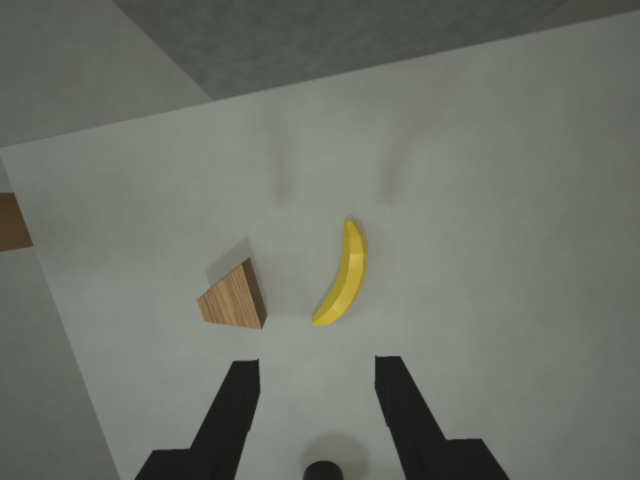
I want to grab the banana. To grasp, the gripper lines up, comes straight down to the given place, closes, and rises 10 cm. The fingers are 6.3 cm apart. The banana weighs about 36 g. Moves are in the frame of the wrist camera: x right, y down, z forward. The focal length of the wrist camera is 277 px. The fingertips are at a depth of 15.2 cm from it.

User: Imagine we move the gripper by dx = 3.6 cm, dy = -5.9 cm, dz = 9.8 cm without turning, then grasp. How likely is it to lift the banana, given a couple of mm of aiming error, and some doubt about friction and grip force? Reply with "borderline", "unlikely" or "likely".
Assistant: unlikely

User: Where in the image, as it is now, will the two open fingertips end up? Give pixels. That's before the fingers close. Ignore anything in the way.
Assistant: (323, 257) and (393, 255)
